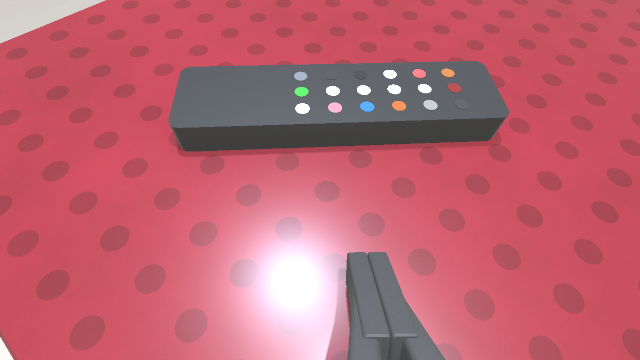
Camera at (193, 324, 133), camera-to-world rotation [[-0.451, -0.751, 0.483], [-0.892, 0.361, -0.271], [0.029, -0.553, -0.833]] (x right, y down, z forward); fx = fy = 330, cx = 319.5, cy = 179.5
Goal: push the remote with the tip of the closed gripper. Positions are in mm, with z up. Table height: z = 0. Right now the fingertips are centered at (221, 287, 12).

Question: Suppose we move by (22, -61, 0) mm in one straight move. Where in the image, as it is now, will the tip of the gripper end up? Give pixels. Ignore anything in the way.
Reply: (454, 167)

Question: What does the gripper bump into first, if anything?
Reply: Nothing
